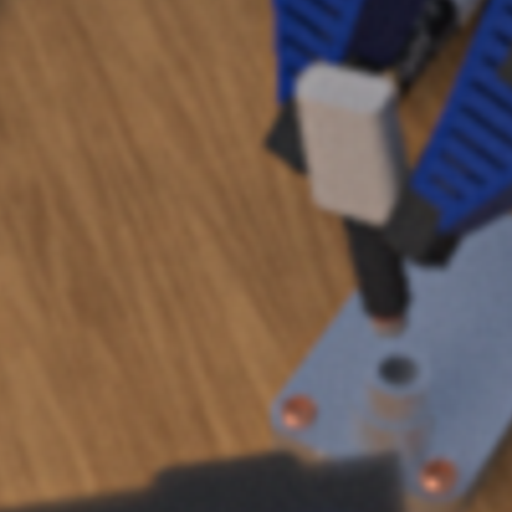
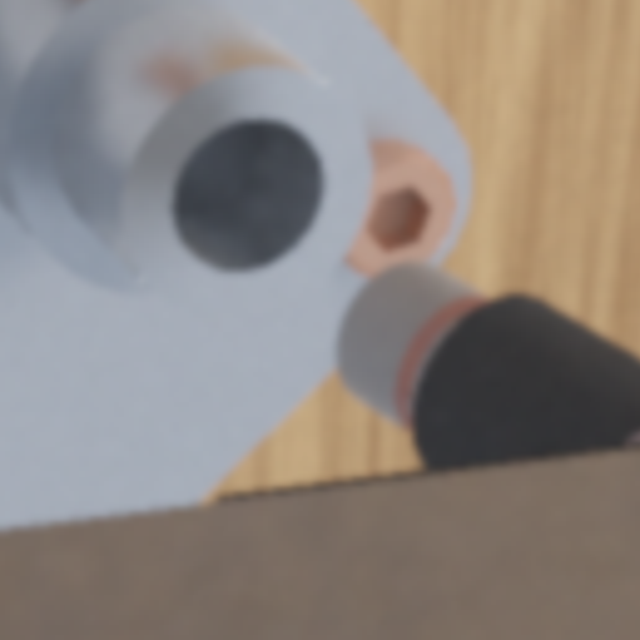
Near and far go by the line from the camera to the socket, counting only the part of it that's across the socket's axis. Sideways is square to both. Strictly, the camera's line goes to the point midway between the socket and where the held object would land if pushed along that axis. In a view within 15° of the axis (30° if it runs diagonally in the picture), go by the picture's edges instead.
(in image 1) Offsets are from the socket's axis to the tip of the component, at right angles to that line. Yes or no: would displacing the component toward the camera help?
Yes

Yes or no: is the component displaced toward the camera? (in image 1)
No

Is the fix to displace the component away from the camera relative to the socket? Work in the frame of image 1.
No

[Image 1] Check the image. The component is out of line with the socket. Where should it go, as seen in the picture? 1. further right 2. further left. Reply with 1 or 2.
1

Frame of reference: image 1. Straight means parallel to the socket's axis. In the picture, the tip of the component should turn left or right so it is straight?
left

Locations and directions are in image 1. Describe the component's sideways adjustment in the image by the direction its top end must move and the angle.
Right, 12°

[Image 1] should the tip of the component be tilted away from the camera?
no

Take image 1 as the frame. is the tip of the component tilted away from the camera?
yes
